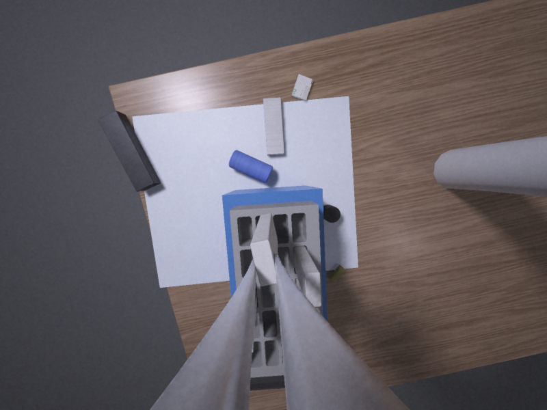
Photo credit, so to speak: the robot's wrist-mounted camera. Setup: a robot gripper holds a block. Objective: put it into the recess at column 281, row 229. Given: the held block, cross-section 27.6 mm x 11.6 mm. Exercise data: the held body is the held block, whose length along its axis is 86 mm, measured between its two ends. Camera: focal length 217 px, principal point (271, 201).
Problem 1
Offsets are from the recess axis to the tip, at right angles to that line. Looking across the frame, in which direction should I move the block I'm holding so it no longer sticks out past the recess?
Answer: To the right.
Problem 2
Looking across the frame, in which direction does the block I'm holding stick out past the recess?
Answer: To the left.
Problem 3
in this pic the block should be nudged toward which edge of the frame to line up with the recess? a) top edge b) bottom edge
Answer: b
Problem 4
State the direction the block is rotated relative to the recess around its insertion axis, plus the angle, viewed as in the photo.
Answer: counterclockwise, 9°
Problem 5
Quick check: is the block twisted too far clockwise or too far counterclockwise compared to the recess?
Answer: counterclockwise
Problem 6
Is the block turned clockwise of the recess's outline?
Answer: No.
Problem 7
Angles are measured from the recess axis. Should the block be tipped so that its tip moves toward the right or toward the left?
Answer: Its tip should move toward the left.
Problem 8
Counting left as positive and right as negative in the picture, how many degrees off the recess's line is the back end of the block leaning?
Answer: 2°
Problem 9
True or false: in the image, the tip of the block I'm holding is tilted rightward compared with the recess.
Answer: True
